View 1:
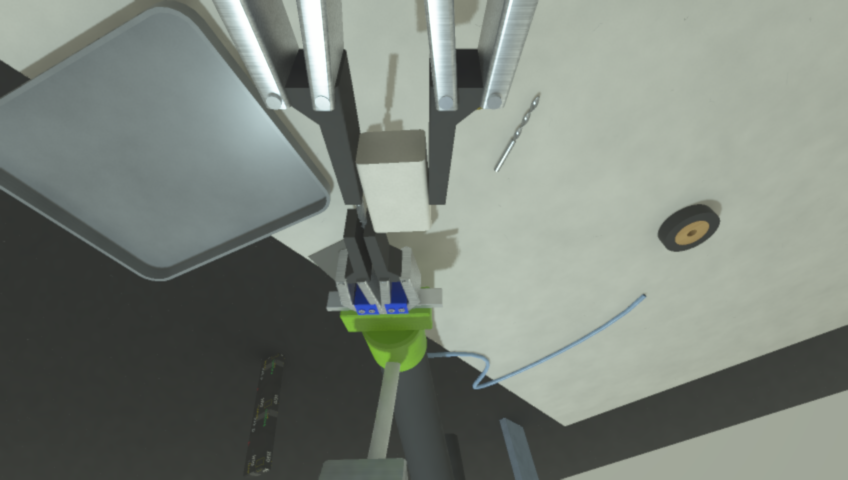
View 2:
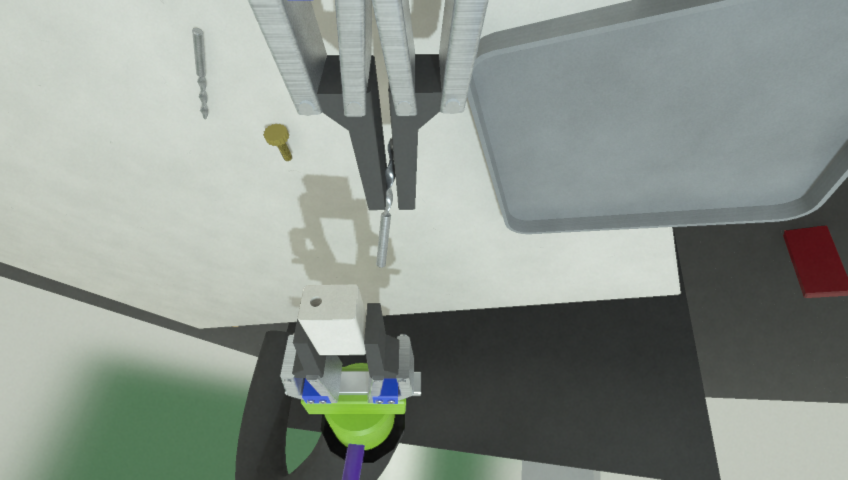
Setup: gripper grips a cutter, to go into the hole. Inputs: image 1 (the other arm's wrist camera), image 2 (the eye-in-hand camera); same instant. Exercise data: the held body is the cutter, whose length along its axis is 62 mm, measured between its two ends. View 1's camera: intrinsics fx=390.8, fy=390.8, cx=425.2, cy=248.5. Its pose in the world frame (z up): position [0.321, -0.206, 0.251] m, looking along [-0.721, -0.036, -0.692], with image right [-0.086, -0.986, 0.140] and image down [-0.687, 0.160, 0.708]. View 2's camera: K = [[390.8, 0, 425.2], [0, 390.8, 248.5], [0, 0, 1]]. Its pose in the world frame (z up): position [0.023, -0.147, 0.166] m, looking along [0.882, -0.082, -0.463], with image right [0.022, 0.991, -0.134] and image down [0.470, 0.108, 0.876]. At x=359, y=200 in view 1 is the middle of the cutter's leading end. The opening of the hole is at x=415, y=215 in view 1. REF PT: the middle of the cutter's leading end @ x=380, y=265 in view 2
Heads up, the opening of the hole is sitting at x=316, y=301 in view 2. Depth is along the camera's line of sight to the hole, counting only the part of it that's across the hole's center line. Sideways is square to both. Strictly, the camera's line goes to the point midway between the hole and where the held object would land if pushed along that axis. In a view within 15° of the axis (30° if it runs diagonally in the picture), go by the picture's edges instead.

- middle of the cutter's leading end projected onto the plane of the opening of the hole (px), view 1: x=356, y=193

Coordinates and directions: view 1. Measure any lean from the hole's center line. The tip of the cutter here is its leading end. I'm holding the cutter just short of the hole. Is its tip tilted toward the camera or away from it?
Toward the camera.

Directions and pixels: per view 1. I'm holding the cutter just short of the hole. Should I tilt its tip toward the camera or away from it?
Away from the camera.

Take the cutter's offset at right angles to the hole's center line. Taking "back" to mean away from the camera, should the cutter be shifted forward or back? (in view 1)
forward
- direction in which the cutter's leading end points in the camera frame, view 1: [0.09, -0.22, -0.97]
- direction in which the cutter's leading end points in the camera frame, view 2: [-0.14, 0.85, 0.51]

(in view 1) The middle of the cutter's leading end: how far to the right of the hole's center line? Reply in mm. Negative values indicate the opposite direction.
-26

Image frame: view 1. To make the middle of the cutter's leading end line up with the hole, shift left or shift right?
right
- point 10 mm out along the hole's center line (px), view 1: x=417, y=228
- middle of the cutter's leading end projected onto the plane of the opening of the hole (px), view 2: x=381, y=271

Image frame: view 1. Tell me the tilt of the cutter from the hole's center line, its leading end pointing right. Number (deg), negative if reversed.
4
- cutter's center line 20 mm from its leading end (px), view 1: x=361, y=212
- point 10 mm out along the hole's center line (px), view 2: x=310, y=291
